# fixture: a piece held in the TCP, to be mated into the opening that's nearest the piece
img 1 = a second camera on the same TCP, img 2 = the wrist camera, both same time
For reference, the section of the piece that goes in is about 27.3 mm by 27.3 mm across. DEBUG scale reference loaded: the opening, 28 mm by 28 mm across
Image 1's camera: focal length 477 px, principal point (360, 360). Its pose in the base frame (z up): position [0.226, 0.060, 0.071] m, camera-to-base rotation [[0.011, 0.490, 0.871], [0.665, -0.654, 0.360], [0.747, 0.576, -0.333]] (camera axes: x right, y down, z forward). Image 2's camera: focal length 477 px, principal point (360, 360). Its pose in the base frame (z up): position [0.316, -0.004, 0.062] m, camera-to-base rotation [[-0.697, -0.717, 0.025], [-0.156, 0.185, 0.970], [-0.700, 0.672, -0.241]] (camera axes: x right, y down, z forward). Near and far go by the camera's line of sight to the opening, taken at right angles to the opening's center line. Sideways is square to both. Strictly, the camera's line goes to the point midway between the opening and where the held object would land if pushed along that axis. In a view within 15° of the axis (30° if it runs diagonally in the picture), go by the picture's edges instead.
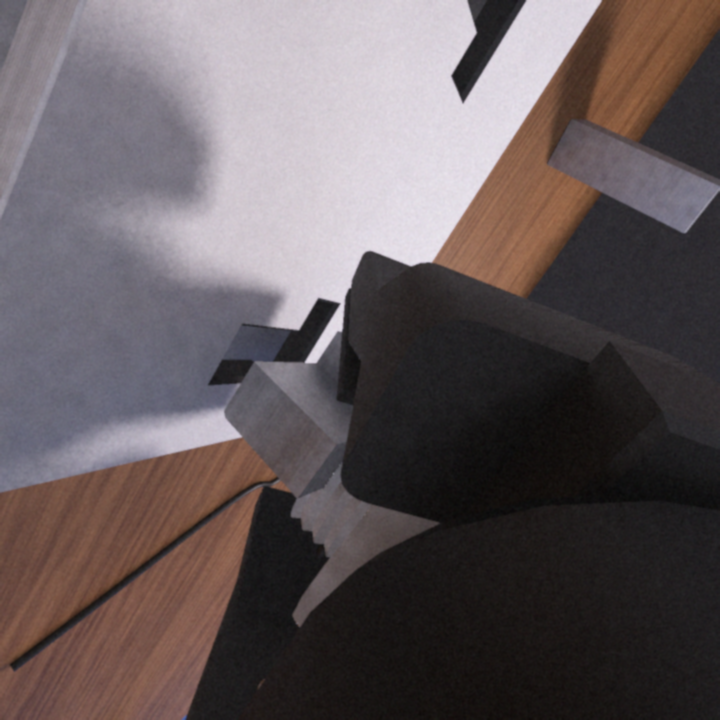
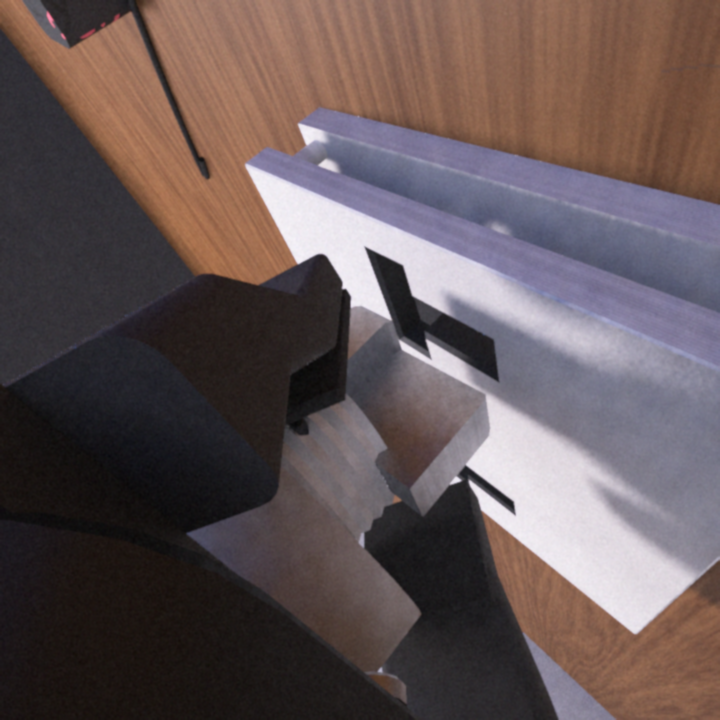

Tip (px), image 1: (286, 384)
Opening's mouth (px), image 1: (272, 355)
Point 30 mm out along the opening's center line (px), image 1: (381, 447)
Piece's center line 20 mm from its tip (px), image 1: (360, 458)
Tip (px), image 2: (428, 378)
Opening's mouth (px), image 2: (434, 327)
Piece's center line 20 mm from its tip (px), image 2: (355, 457)
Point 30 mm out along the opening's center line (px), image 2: (326, 434)
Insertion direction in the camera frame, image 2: [0.70, -0.67, 0.24]
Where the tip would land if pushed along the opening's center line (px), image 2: (462, 343)
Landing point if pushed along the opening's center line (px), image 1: (251, 354)

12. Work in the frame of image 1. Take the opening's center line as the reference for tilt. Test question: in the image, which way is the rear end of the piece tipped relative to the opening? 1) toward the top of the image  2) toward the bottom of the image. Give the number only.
2

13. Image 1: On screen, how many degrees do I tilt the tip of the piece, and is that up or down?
4°, down

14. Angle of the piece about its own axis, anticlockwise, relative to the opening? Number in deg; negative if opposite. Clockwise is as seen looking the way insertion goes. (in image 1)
1

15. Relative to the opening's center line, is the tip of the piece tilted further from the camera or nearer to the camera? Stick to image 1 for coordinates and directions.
Further

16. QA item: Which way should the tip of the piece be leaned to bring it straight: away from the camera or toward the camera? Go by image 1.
The tip should be leaned 2° toward the camera.

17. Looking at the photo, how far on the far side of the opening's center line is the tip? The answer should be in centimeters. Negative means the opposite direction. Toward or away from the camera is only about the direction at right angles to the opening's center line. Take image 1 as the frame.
-0.67

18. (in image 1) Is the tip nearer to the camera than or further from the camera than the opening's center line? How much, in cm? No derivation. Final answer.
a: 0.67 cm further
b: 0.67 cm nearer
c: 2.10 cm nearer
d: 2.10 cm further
b

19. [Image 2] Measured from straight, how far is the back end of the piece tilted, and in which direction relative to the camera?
4°, toward the camera

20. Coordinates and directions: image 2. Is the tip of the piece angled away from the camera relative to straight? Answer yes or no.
yes

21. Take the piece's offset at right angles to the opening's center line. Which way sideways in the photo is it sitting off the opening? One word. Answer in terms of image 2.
right
